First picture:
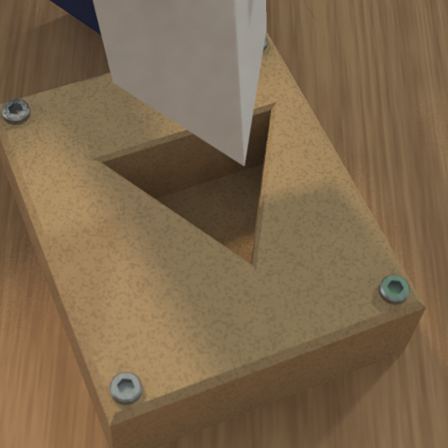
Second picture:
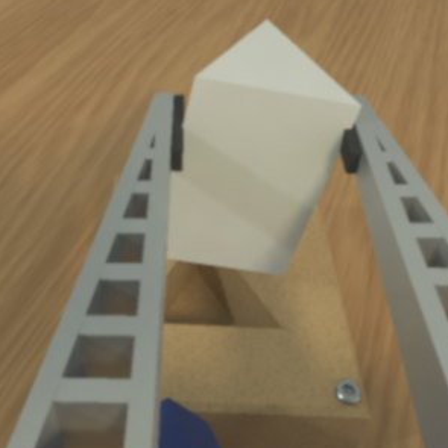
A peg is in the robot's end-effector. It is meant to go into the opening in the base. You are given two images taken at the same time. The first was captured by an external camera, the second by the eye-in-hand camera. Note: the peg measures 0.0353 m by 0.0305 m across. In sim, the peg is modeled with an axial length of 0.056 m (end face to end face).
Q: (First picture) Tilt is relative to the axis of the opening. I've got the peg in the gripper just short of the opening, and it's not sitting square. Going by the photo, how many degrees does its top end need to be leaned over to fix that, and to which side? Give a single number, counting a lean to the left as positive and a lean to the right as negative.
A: -6°
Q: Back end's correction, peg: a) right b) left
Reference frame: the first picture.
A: a
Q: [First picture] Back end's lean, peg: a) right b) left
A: b
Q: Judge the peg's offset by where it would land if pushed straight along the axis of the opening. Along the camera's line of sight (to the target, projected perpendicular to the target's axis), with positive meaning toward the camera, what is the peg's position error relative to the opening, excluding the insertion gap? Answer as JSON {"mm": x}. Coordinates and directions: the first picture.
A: {"mm": -3}
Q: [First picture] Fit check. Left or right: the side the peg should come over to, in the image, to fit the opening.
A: Right
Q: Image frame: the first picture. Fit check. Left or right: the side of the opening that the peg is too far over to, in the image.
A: Left
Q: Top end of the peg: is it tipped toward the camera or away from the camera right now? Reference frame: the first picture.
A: toward
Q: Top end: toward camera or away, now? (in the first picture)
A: toward
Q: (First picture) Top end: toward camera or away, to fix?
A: away
